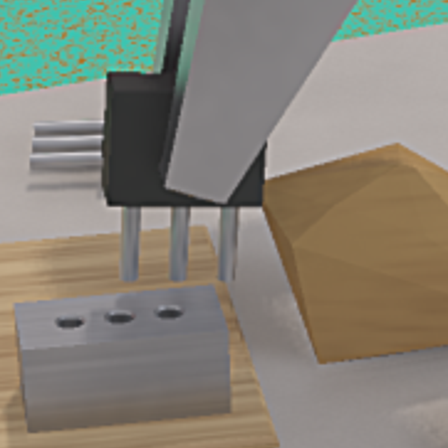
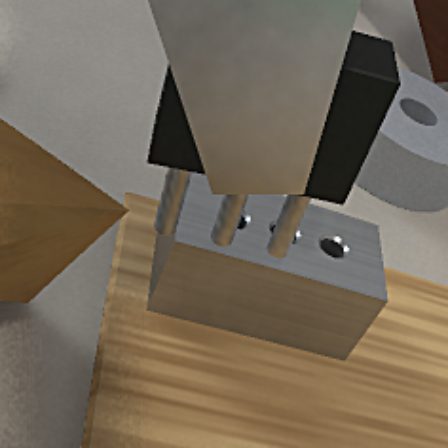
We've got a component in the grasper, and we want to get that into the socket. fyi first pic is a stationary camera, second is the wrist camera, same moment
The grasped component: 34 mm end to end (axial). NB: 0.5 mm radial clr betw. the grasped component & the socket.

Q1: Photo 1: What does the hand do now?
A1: Swing the component's top 5 degrees to the left and 3 degrees nearer to the camera, pivoting on its bottom. Move the component 9.6 mm to the left and 8.7 mm nearer to the camera. Then push it straight in.
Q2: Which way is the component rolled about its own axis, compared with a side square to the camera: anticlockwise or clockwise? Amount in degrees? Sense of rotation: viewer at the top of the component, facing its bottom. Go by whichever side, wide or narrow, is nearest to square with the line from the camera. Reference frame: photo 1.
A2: 9 degrees anticlockwise
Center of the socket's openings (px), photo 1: (119, 316)
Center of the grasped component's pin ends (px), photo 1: (177, 278)
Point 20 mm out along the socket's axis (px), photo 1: (112, 203)
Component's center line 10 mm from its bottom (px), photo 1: (180, 221)
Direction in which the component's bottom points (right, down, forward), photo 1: [-0.07, 0.90, 0.44]
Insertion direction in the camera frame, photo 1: [0.02, 0.87, 0.49]
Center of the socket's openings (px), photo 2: (285, 231)
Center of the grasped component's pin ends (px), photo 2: (221, 238)
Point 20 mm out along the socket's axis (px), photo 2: (341, 130)
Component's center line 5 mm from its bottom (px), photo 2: (230, 212)
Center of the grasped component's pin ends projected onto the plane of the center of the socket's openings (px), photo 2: (216, 248)
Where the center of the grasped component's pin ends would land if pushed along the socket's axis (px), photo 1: (177, 289)
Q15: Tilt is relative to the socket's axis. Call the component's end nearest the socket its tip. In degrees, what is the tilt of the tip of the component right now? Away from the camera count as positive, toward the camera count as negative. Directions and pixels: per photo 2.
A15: +4°
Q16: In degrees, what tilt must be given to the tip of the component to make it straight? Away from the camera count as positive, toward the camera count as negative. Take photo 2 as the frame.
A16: -4°
